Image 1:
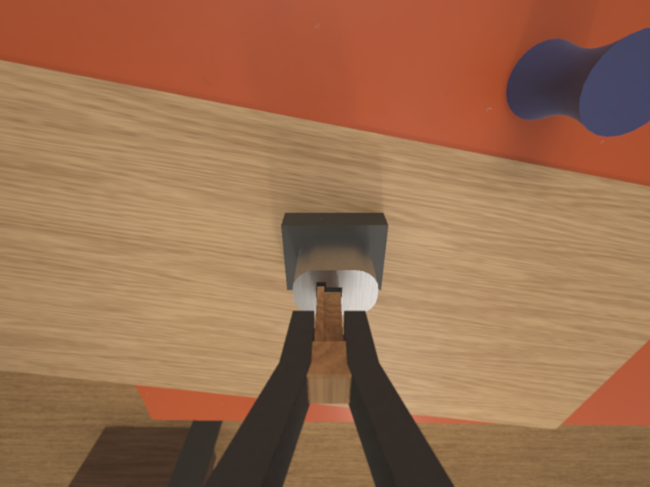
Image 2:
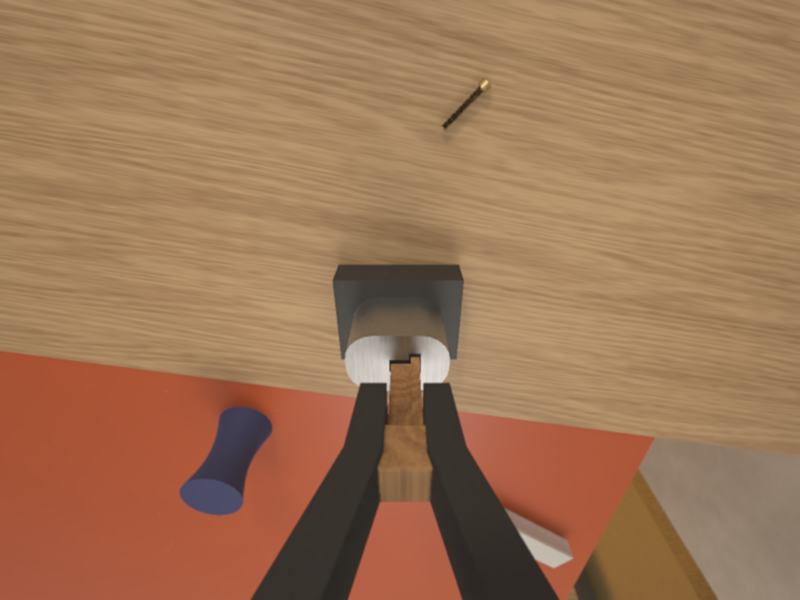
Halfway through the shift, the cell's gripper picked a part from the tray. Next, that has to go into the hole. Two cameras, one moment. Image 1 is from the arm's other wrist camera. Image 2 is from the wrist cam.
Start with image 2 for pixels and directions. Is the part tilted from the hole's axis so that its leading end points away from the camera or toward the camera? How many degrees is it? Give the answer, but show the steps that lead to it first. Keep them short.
Leading end at (405, 367)
50 mm back along its center line: (405, 485)
If it were straight, that would be at (404, 485)
The difference has a component of 0.0 px toward the camera
At about 2.18 px/mm, that's 0.0 / 2.18 = 0.0 mm
Its rear end leans asin(0.0 / 50) = 0° that way
Answer: 0 deg
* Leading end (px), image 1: (329, 295)
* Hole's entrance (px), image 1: (329, 292)
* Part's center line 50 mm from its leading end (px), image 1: (329, 390)
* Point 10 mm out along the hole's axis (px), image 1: (329, 306)
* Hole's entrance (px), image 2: (405, 366)
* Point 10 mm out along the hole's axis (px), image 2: (405, 383)
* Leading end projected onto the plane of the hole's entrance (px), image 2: (405, 365)
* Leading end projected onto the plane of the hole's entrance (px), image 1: (329, 293)

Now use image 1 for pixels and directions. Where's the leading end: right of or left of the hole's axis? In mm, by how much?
0.0 mm
